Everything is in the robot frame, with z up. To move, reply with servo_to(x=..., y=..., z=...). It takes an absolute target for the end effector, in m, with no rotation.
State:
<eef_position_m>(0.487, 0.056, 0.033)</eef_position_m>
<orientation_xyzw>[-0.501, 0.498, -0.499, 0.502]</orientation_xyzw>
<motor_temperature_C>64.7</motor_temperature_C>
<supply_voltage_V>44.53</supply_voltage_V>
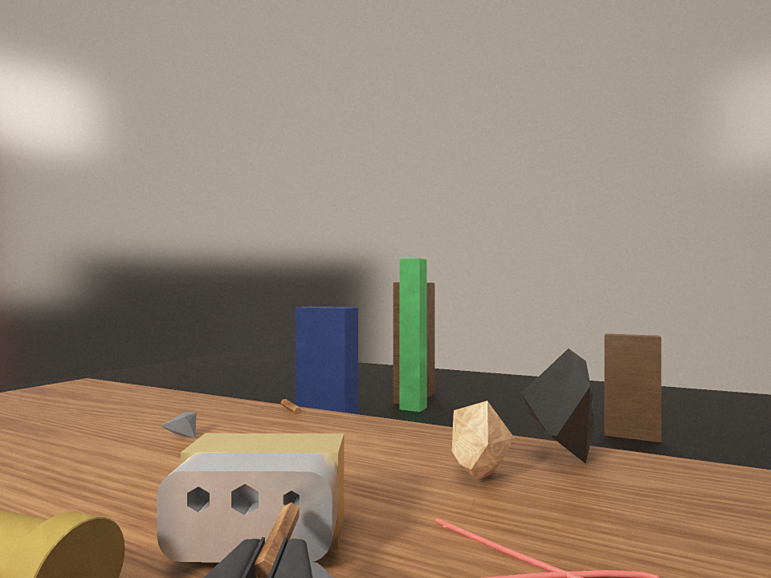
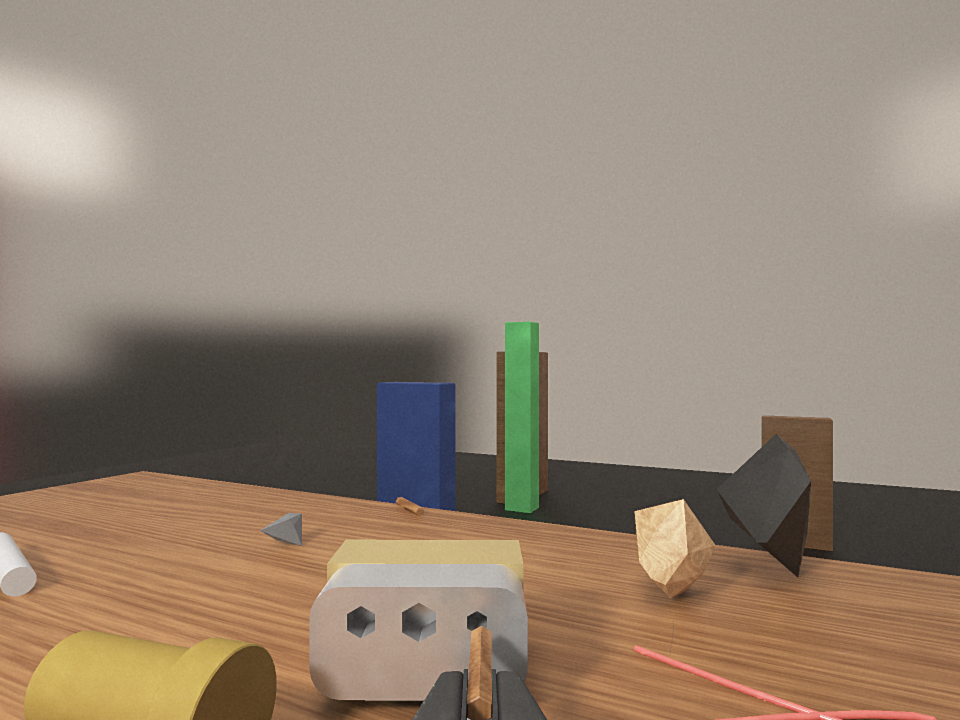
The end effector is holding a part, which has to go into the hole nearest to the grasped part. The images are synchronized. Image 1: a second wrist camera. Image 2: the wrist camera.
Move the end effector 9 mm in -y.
servo_to(x=0.487, y=0.047, z=0.033)
